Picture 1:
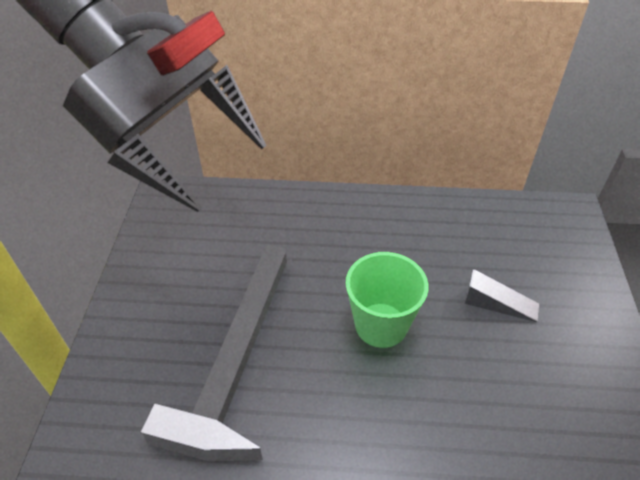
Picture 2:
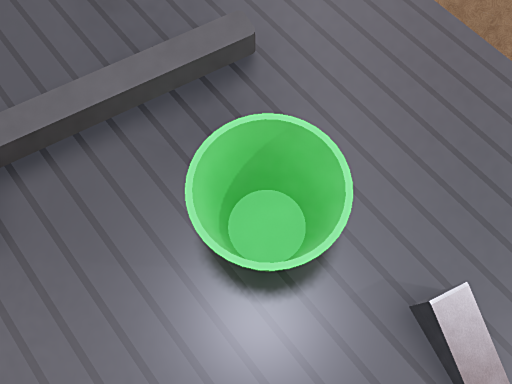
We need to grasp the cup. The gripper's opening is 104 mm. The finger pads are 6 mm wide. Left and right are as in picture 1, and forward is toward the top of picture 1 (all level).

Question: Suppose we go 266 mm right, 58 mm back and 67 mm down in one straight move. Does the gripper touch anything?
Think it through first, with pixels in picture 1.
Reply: Path of the gripper's tip: [233, 177] to [493, 262]
Height above the table: 153 mm to 85 mm
Nothing is in the way.
Answer: No
